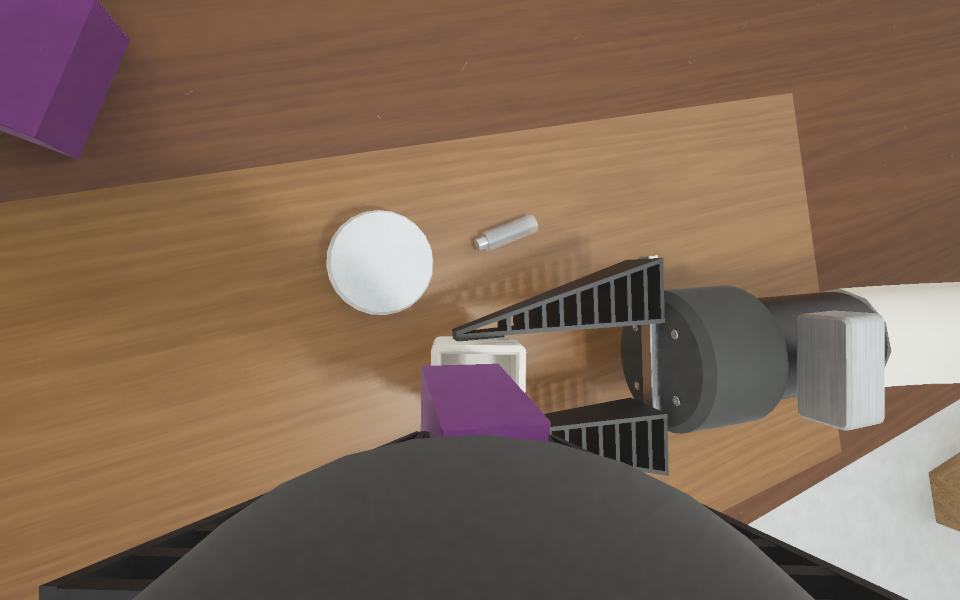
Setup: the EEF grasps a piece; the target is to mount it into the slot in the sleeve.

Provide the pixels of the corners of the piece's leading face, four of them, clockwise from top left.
(422,366), (496,364), (494,434), (421,438)

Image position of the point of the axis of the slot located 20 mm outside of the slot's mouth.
(480,405)

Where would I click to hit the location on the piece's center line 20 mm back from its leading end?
(468,420)

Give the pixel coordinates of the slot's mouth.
(478,392)

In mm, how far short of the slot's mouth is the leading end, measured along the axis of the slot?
Unclear from nearly end-on: roughly 0 to 20 mm. A look from the side would help.

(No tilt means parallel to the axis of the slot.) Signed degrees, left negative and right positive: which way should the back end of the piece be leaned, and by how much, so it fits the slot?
-9°

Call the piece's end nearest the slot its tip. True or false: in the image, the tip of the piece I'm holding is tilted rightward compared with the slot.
False

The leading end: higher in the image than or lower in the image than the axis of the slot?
lower

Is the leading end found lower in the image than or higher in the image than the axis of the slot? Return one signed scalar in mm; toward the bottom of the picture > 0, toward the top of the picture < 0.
1.4

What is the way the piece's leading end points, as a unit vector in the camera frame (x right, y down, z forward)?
[-0.22, -0.15, 0.96]

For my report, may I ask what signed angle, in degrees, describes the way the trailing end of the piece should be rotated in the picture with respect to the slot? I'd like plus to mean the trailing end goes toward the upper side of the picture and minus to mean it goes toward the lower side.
+6°

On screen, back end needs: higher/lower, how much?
Higher, 6°

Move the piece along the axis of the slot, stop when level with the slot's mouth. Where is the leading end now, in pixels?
(459,395)

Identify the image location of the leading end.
(459,401)
